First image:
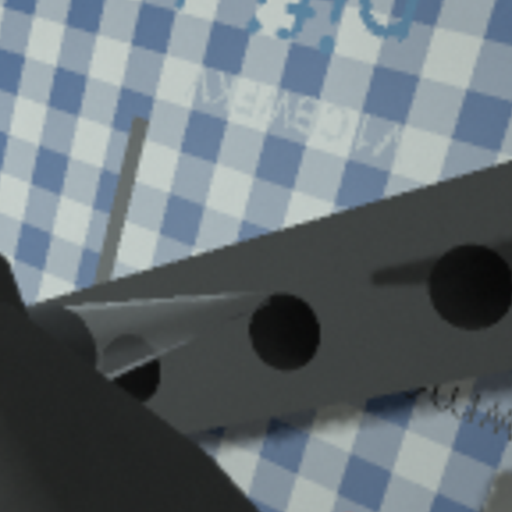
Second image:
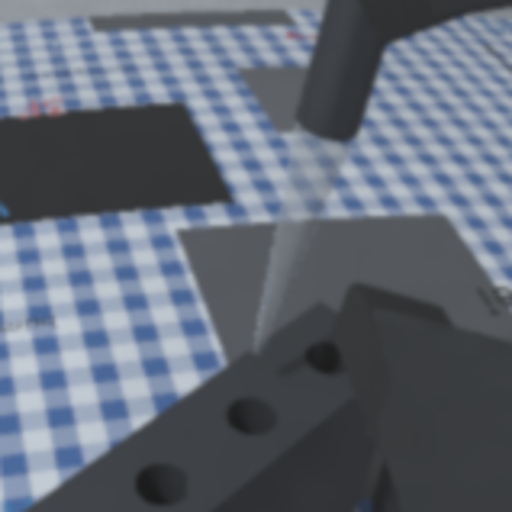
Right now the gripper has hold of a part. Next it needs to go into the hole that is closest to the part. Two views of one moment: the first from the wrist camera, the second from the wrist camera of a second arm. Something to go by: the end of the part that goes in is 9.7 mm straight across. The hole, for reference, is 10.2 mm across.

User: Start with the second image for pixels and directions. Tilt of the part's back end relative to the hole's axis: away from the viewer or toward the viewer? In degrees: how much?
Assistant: Away, 6°
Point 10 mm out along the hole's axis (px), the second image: (257, 379)
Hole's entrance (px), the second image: (251, 416)
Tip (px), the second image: (257, 352)
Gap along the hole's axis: 10.6 mm
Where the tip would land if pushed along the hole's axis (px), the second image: (251, 391)
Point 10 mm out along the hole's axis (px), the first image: (237, 342)
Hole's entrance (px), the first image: (284, 332)
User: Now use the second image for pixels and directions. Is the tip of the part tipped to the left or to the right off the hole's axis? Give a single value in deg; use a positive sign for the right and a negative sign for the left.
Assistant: -7
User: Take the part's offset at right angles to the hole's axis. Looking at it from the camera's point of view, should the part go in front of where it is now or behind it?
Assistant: front
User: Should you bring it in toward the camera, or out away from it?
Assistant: In toward the camera
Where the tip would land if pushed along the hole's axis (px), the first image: (311, 288)
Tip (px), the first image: (261, 298)
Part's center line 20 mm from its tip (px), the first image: (184, 319)
